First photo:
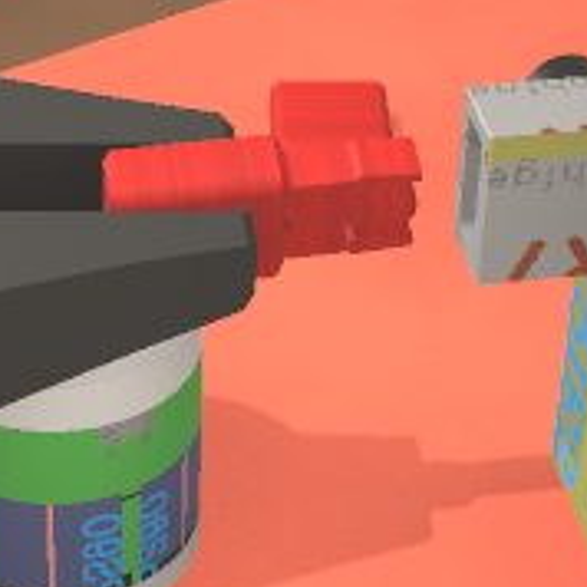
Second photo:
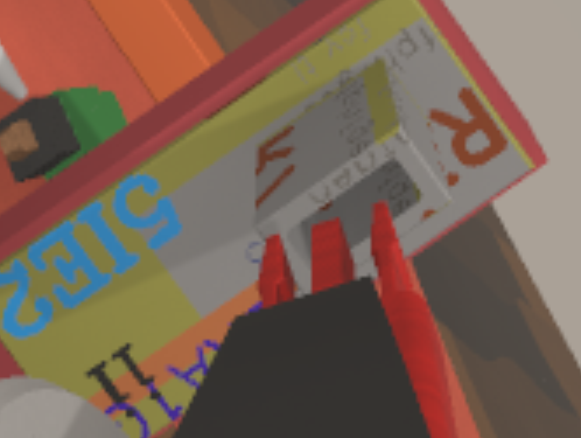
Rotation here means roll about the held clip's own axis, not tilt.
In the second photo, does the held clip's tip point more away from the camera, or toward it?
away
